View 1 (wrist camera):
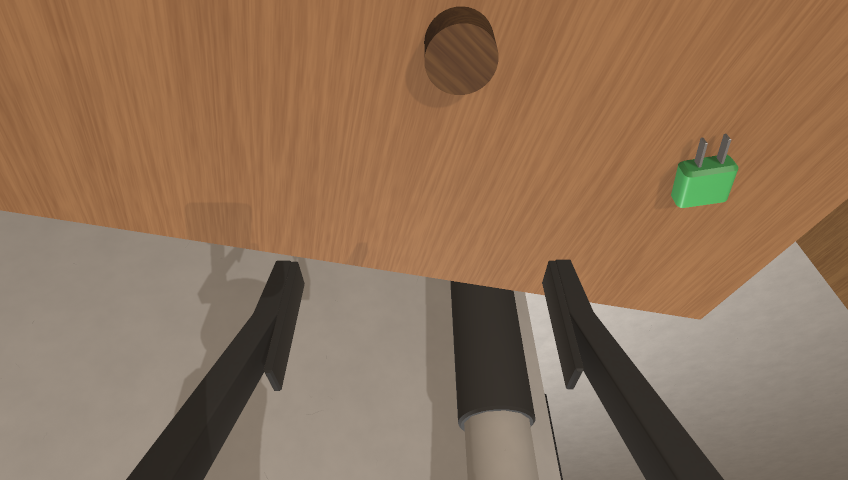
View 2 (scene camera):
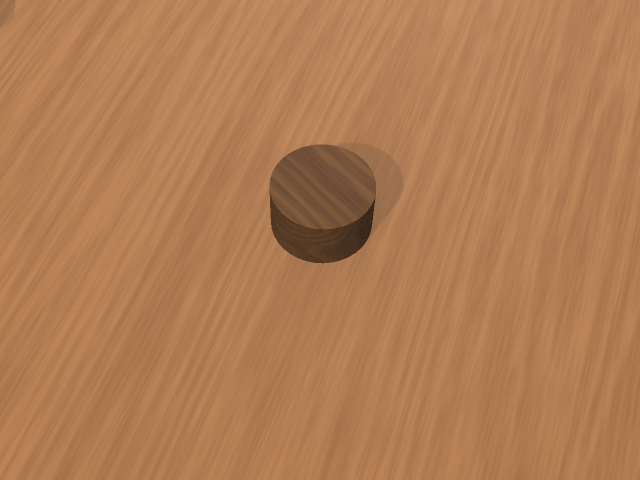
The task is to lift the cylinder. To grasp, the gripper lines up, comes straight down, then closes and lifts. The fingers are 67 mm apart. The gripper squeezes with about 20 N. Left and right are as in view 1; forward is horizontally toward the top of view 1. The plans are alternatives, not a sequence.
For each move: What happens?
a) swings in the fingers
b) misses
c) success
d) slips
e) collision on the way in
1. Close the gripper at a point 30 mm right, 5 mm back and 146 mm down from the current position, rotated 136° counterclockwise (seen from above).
c
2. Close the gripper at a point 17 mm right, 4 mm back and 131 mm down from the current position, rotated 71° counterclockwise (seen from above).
b
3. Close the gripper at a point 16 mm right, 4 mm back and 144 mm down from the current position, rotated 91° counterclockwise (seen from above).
c
